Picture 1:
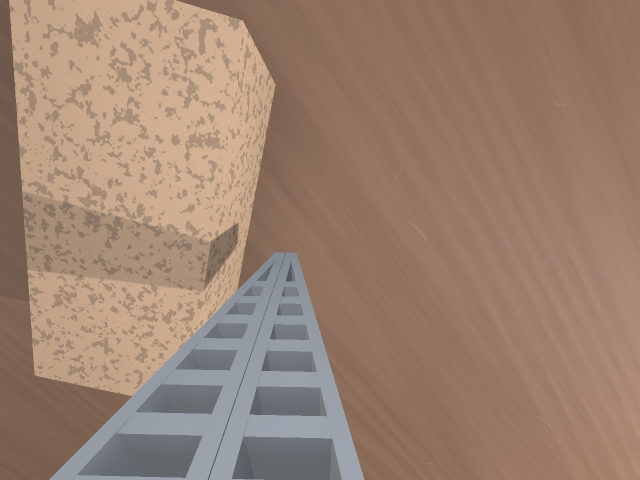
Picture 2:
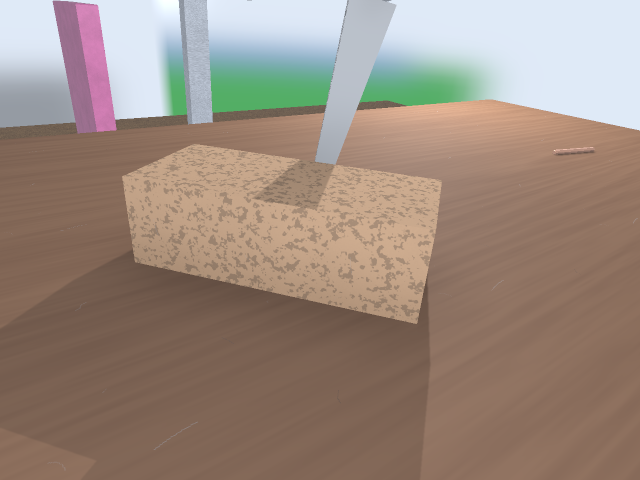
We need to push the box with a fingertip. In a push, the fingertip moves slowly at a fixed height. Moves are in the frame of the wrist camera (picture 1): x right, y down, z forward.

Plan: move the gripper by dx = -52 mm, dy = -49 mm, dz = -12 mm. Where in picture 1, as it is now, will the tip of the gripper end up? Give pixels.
(150, 143)

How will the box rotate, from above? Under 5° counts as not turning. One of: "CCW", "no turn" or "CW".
CCW
